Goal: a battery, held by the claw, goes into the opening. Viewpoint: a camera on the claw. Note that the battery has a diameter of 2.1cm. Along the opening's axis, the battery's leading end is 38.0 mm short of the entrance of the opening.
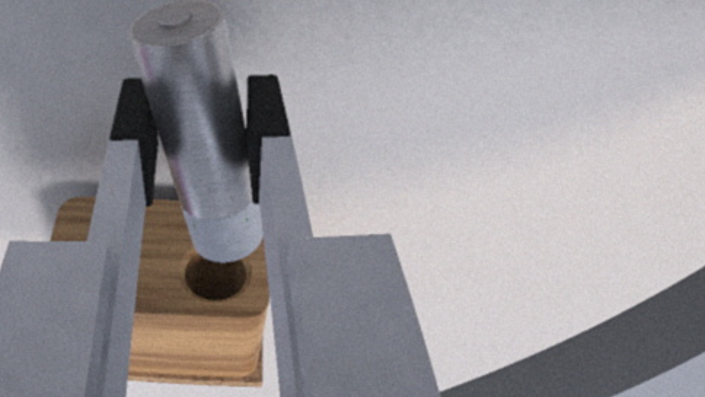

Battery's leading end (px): (227, 234)
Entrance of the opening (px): (215, 270)
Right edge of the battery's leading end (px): (263, 230)
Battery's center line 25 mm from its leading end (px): (212, 173)
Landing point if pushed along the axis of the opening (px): (225, 297)
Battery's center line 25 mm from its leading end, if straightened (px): (230, 178)
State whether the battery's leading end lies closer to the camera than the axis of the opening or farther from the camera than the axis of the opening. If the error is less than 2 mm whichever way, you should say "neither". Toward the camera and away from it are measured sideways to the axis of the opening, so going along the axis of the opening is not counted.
Closer
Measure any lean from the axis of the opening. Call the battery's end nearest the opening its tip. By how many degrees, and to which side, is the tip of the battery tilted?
10° to the right
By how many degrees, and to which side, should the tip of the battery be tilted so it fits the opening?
10° to the left
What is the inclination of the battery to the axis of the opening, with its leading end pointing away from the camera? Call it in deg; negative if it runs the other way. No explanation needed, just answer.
-5
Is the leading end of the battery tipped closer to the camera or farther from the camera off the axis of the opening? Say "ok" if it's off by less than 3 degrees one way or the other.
Closer
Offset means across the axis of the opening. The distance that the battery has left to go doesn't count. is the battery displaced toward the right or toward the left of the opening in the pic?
toward the right
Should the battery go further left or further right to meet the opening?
left
